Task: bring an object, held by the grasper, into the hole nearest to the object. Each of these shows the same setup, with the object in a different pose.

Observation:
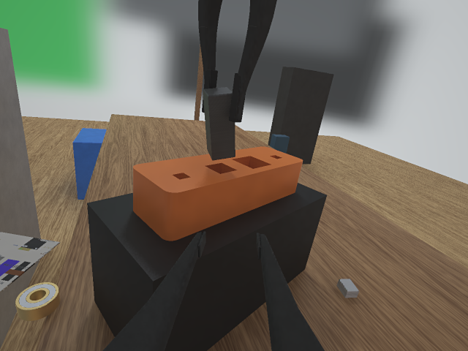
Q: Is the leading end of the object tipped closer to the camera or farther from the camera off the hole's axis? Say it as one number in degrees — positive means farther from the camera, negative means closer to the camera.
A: 12
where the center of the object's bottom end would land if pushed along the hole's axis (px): (219, 167)

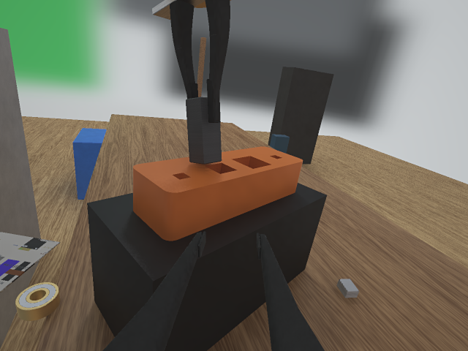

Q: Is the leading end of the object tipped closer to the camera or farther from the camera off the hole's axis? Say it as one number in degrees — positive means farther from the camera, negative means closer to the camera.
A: -11
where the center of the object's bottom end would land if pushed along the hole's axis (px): (205, 165)
